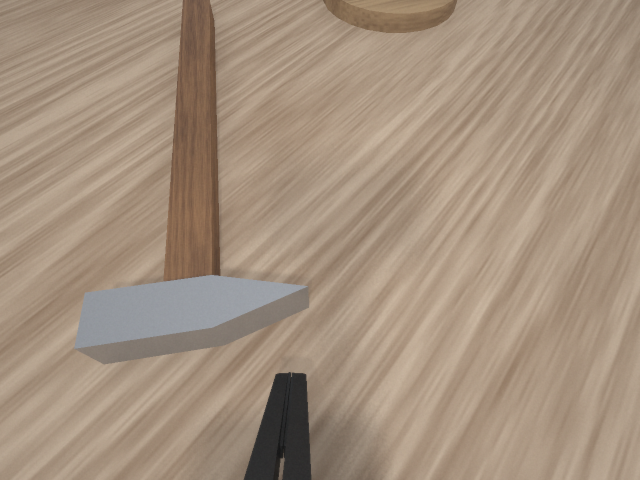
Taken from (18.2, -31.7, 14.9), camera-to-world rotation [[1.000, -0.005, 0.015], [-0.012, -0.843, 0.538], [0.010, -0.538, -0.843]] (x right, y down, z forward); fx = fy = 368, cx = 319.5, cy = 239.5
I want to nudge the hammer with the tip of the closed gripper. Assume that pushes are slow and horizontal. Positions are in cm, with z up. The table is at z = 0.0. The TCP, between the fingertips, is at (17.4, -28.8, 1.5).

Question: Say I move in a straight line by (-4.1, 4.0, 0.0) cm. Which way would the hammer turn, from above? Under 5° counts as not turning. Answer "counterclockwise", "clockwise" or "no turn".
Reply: no turn
